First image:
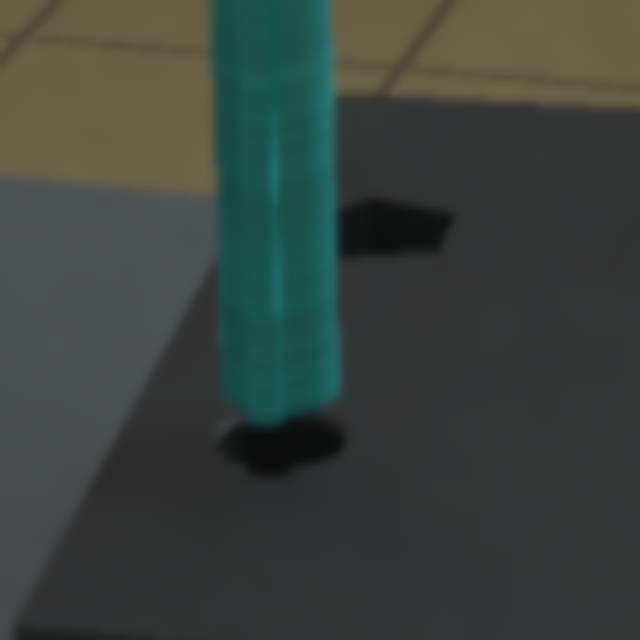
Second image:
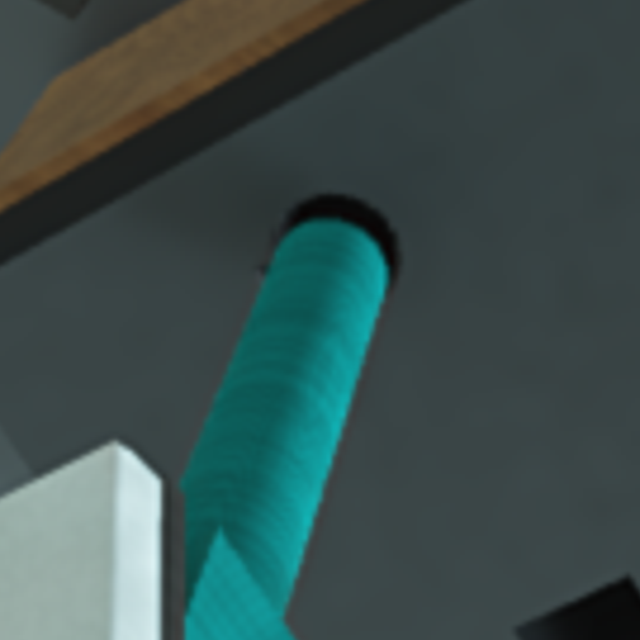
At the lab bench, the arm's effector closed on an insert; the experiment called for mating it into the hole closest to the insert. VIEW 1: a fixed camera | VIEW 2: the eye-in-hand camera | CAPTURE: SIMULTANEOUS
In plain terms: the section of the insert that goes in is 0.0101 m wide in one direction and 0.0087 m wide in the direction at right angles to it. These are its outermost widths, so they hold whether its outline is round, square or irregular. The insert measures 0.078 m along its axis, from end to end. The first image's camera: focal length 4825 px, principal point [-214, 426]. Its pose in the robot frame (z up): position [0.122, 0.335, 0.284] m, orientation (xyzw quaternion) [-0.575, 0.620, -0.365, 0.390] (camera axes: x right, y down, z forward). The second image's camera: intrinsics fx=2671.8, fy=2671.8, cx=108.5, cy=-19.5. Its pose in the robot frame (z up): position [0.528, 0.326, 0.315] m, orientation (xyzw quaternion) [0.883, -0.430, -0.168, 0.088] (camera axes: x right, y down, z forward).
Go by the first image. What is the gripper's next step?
It's lined up and straight, so push it straight in.
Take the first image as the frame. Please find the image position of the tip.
[279, 394]
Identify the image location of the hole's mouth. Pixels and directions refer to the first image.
[280, 438]
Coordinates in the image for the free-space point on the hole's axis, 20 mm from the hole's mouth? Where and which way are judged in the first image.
[274, 191]
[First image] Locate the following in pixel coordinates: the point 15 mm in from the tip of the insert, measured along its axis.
[275, 208]
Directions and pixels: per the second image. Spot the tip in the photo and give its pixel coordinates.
[330, 271]
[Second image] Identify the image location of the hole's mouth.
[335, 253]
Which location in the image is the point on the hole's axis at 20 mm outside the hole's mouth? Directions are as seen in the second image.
[294, 365]
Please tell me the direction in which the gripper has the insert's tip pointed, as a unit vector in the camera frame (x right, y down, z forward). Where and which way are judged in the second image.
[0.22, -0.30, 0.93]
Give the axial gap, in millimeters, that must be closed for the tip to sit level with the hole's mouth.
4 mm
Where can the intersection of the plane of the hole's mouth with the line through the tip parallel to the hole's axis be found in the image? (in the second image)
[336, 252]
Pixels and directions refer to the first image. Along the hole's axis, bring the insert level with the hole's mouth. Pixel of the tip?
[280, 437]
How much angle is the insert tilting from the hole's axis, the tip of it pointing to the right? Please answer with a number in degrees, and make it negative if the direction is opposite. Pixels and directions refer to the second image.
0
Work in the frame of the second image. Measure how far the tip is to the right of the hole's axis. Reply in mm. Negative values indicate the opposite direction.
0
